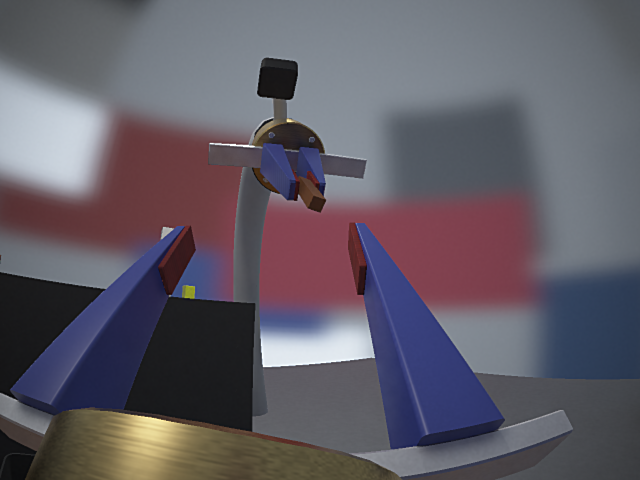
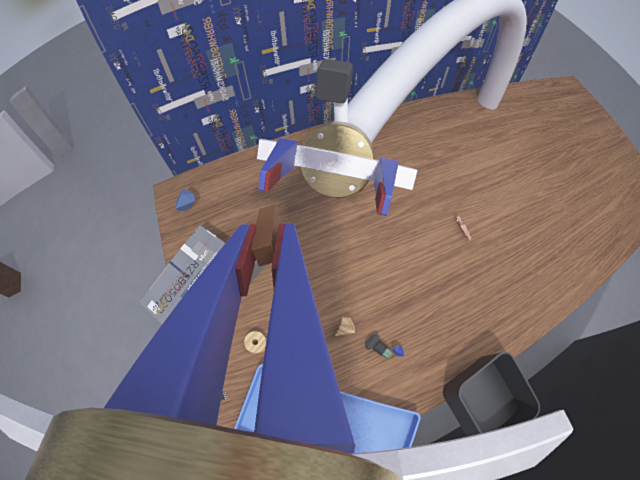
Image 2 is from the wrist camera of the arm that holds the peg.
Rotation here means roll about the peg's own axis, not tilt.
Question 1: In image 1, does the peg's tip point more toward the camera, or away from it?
Toward

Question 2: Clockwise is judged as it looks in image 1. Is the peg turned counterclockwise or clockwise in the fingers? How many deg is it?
16° clockwise

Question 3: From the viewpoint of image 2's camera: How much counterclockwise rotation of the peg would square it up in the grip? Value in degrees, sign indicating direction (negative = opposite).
-16
